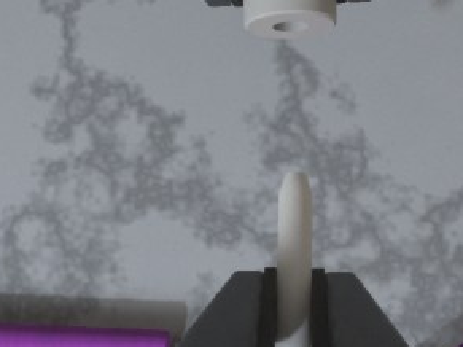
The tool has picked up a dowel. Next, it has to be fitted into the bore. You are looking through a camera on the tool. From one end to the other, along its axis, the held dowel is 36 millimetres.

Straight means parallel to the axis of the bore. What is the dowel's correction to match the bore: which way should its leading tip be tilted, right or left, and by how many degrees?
Left, 3 degrees
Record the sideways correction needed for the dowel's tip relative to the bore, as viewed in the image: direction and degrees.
Left, 3°
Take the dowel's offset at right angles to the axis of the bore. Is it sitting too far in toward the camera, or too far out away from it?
Too far out away from it
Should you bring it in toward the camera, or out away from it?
In toward the camera
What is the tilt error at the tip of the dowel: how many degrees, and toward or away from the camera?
14° away from the camera
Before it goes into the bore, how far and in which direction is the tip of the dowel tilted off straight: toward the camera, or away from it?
14° away from the camera
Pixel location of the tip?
(295, 175)
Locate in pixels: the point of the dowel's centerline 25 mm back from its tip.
(293, 336)
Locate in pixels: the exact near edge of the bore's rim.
(290, 21)
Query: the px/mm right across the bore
6.6
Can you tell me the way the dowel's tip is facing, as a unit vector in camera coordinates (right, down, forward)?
[0.02, -0.97, 0.26]
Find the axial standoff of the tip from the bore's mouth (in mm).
22.5 mm
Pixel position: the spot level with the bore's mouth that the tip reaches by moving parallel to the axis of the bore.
(290, 29)
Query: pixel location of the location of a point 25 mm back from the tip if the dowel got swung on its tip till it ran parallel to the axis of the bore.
(301, 339)
